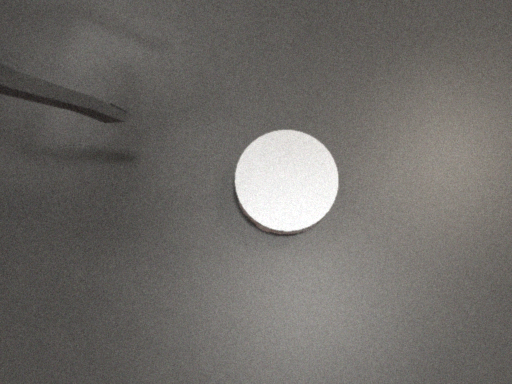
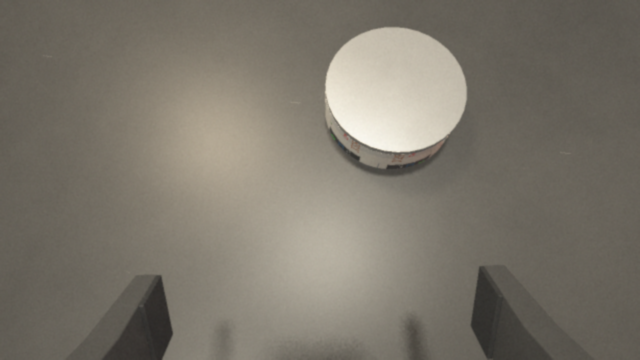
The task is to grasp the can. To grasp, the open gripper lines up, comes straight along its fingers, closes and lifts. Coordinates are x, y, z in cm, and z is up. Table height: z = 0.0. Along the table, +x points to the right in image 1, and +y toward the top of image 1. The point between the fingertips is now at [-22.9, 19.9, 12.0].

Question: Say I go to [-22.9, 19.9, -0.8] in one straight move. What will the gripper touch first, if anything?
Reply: The table
